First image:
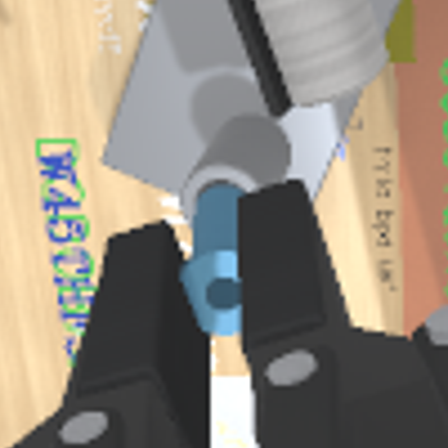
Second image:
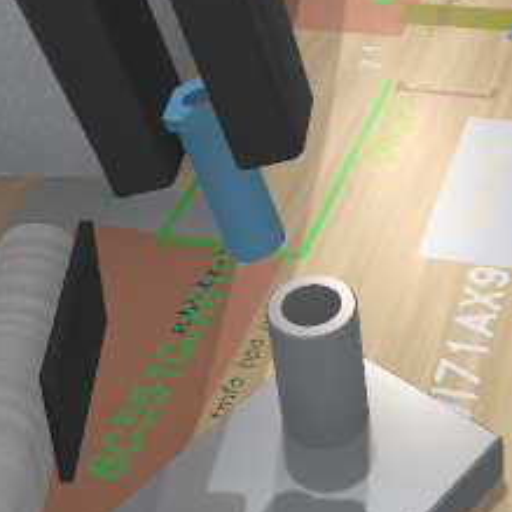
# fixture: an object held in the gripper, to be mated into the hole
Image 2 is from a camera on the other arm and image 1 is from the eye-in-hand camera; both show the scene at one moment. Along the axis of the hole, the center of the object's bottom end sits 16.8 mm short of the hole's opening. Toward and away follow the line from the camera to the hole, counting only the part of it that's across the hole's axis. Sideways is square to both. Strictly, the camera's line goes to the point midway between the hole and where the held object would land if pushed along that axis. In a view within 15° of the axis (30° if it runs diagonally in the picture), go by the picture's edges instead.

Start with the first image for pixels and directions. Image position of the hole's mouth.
(222,206)
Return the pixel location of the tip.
(224,213)
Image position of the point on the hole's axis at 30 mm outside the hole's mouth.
(176,294)
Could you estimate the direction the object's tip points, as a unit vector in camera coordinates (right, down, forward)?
[0.00, -0.34, 0.94]
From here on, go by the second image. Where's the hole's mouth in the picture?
(311,304)
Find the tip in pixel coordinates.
(257,243)
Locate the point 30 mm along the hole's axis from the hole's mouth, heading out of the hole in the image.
(290,147)
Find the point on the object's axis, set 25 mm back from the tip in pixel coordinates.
(199,100)
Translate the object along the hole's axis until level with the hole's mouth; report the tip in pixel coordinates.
(270,328)
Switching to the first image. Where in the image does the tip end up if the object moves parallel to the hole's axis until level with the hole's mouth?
(247,169)
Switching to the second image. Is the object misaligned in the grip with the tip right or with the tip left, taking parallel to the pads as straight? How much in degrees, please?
0.0°
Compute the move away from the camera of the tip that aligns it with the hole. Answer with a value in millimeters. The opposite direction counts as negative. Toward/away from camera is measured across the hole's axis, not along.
+3.9
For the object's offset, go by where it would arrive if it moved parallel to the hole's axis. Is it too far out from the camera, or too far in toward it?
Too far in toward the camera, 3.9 mm.
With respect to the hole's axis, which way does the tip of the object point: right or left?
right
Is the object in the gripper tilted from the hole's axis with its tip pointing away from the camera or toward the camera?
toward
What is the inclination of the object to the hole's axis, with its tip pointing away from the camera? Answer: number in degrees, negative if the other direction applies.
-5.2
